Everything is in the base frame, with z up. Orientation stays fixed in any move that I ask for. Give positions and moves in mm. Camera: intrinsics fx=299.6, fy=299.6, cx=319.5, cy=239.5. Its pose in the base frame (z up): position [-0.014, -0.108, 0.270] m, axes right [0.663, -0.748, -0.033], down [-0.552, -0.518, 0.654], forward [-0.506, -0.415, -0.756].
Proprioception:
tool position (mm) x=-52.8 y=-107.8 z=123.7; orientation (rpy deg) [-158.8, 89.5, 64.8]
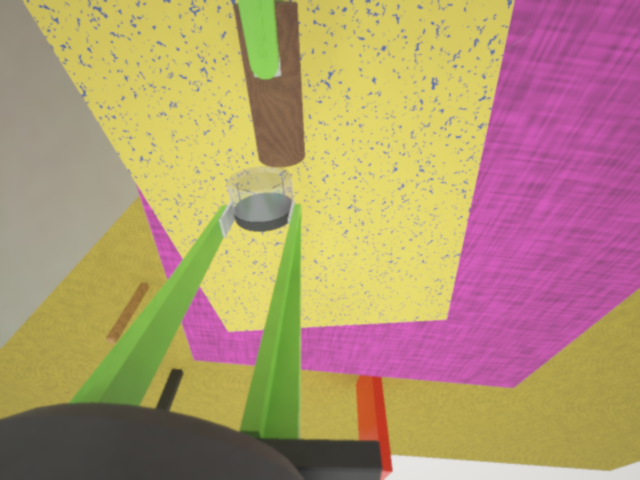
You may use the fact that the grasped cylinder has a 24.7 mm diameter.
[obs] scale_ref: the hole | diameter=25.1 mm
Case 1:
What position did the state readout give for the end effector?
x=-52.8 y=-107.8 z=123.7
